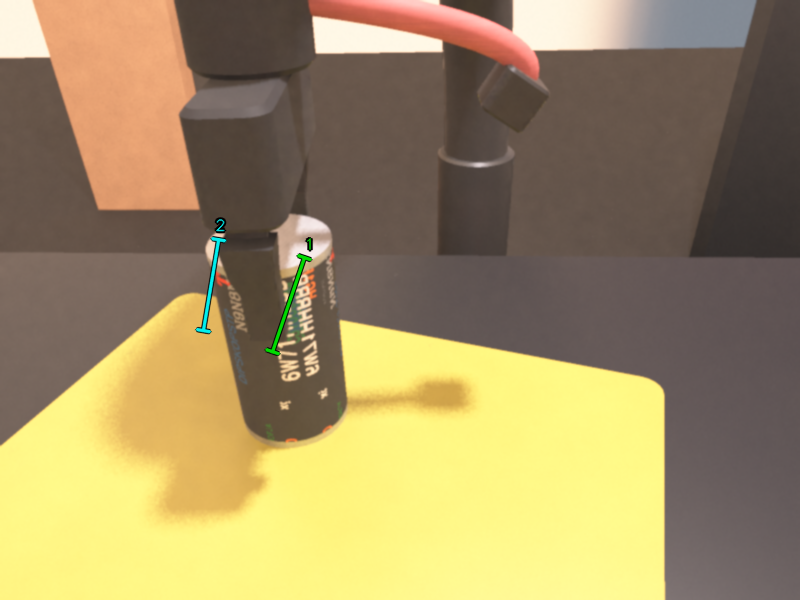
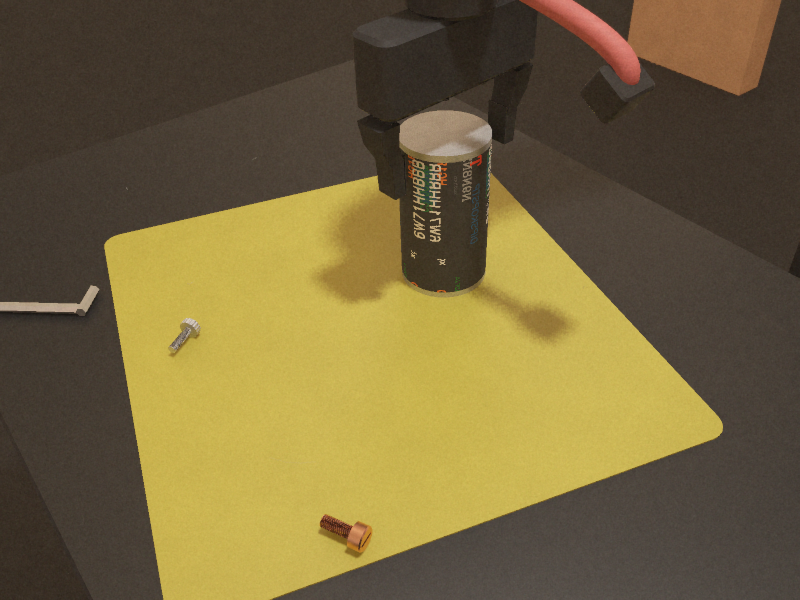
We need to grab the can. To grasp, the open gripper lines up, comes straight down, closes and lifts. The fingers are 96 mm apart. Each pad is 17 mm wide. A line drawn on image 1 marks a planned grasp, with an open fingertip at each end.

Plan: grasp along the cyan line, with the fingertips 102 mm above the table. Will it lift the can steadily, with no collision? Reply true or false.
false
